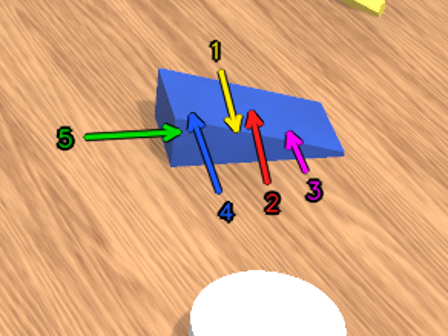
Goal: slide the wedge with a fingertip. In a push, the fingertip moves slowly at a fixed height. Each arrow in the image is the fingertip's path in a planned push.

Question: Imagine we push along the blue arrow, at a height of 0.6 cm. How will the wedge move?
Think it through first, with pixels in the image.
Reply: The push goes from (218, 191) to (192, 115).
In the image, it goes mostly up.
The center of mass is at (226, 121). Projected to the push's height, it's at (225, 128).
The push's line passes left of the center of mass.
Pushing up, left of the center of mass, turns it clockwise.
Answer: It slides, and turns clockwise by about 45° (seen from above).
